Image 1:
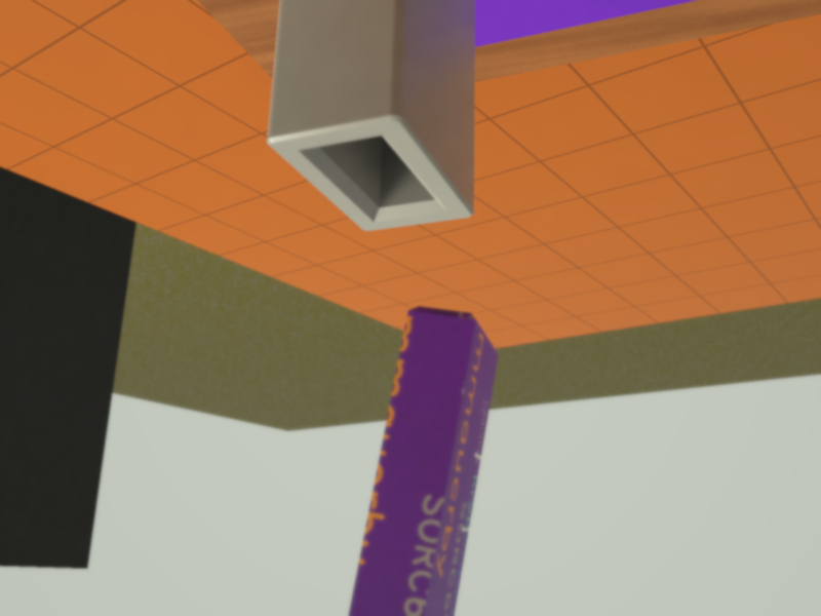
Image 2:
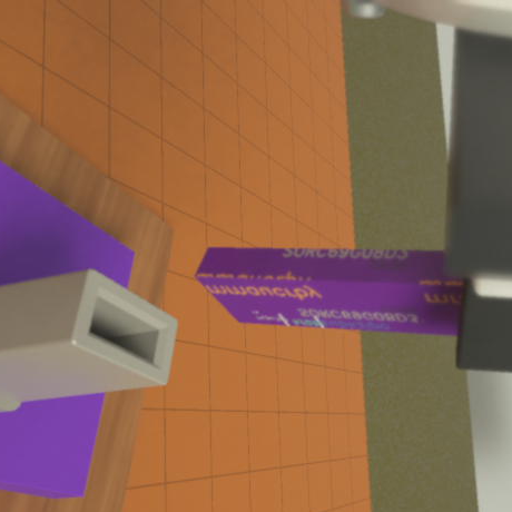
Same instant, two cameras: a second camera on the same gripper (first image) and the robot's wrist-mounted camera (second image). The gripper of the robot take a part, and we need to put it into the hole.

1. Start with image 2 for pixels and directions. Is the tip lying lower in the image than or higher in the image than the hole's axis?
Higher

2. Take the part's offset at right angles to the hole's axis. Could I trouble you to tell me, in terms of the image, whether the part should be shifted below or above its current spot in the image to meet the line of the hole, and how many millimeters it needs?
Below, 6.6 mm

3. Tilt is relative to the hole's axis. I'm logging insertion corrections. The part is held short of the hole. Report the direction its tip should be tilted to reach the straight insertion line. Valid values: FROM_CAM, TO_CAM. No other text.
TO_CAM

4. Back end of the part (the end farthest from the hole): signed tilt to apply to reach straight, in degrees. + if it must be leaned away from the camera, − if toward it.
4°

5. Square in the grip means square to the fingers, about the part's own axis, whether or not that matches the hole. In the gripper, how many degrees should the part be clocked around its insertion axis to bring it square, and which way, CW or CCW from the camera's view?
16° CW

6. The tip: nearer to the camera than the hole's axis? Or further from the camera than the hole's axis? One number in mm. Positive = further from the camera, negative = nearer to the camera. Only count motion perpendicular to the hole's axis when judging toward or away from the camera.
8.1

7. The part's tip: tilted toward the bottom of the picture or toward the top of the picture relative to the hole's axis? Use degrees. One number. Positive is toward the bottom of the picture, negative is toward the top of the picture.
-10

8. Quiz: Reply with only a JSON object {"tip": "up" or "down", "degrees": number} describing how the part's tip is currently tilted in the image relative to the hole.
{"tip": "up", "degrees": 10}

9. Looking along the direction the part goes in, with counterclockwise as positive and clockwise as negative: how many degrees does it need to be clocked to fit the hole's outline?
9°

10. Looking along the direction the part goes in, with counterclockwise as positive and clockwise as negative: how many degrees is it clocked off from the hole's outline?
-9°
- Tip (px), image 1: (458, 327)
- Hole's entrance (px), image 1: (378, 183)
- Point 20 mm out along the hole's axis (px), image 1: (372, 331)
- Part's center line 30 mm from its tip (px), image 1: (412, 580)
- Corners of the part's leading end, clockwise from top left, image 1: (419, 305), (470, 312), (492, 345), (447, 339)
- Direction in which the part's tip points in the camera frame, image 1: [0.19, -0.96, 0.22]
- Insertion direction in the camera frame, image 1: [0.03, -0.95, 0.31]
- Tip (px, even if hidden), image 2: (220, 286)
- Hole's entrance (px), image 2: (131, 330)
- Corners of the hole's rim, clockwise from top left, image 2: (102, 294), (164, 329), (158, 362), (94, 331)
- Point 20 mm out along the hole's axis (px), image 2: (207, 318)
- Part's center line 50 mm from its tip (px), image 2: (427, 294)
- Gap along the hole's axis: 19.2 mm
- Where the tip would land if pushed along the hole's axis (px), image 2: (150, 297)
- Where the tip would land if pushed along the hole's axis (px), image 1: (459, 184)

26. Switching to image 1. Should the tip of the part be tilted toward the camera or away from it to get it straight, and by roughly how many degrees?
Away from the camera, 5°
